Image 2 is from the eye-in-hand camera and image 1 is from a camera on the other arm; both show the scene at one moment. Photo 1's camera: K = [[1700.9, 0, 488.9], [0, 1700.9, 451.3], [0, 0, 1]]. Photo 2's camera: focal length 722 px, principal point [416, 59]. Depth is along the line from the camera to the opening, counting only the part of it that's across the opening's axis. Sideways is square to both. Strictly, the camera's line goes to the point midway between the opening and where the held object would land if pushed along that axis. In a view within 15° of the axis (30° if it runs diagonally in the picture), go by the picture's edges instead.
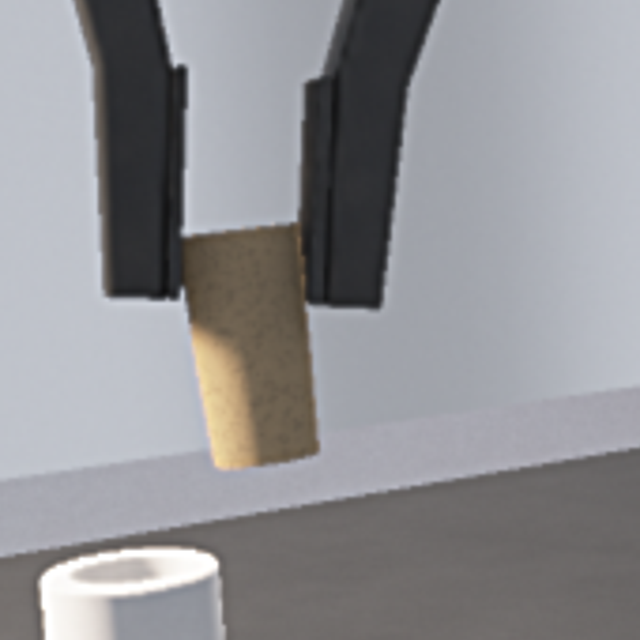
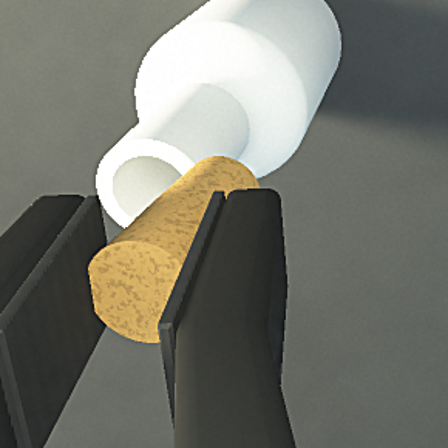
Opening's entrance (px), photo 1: [130, 569]
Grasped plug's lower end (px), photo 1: [267, 458]
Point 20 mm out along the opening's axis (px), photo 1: [116, 409]
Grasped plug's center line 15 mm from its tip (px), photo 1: [252, 342]
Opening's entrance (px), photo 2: [150, 191]
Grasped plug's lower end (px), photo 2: [223, 191]
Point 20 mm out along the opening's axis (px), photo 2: [101, 251]
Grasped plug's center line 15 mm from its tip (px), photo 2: [186, 237]
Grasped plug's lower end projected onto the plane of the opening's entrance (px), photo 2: [242, 161]
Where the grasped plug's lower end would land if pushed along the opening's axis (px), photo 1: [274, 543]

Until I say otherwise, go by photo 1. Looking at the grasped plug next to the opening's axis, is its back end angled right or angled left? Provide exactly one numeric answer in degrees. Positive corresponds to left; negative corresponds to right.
+3

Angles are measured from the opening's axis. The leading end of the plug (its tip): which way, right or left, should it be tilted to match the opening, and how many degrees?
Left, 3°

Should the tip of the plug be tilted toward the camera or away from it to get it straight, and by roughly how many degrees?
Away from the camera, 2°

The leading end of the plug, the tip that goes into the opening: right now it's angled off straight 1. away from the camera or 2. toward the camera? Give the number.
2

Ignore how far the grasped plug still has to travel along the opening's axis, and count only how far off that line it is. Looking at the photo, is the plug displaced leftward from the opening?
No

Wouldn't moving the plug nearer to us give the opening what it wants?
Yes

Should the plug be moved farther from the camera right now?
No

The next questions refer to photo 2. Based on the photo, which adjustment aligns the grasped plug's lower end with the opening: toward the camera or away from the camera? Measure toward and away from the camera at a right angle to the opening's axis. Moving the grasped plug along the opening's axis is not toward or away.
Away

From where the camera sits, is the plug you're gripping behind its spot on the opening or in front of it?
In front
